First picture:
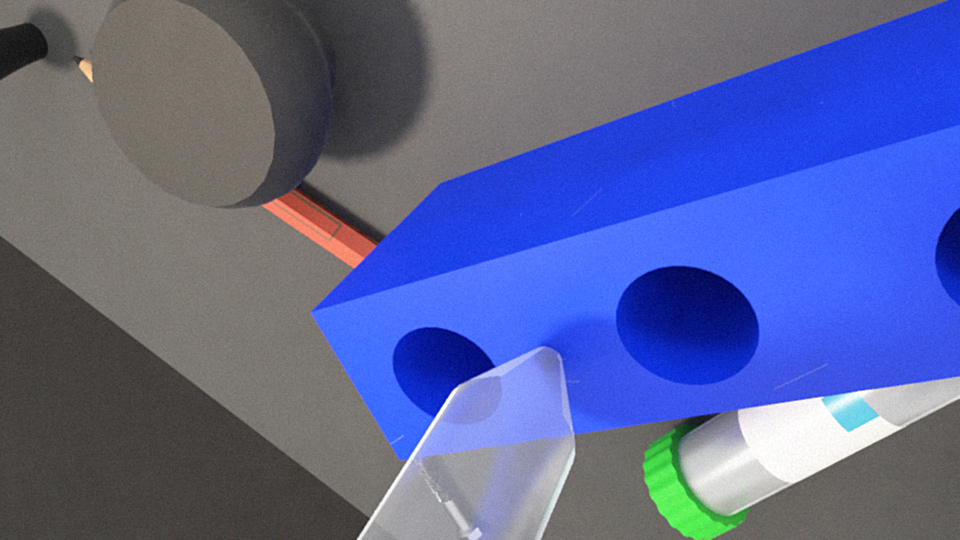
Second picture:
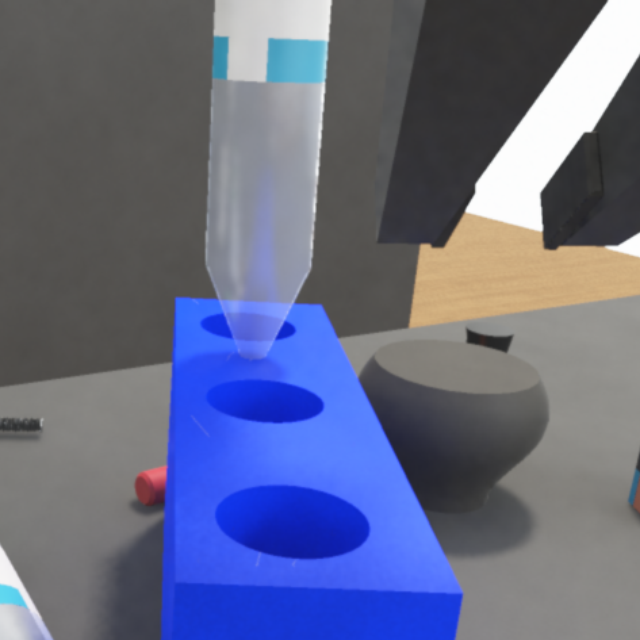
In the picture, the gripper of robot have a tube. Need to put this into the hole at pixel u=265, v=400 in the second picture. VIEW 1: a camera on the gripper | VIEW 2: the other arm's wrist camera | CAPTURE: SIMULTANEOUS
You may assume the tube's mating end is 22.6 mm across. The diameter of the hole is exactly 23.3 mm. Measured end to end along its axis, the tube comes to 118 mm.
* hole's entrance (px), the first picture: (685, 327)
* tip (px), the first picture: (547, 359)
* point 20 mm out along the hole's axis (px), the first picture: (661, 401)
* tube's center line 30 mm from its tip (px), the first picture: (486, 474)
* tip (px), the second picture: (252, 355)
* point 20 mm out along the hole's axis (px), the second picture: (273, 302)
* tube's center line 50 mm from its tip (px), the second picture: (265, 122)
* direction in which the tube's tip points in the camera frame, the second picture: [-0.04, 0.94, 0.33]
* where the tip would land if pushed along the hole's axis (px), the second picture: (252, 356)
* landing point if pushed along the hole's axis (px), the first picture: (547, 358)
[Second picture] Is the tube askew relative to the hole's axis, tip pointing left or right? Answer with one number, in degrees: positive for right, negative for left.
1
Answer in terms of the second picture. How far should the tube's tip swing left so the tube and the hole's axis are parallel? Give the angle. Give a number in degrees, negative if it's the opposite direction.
1
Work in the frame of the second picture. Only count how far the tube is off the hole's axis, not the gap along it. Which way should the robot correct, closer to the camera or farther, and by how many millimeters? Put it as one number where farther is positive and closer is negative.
-26.3 mm
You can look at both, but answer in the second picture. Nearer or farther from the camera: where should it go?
nearer
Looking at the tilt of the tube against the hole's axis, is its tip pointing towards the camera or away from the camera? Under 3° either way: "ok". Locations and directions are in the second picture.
ok
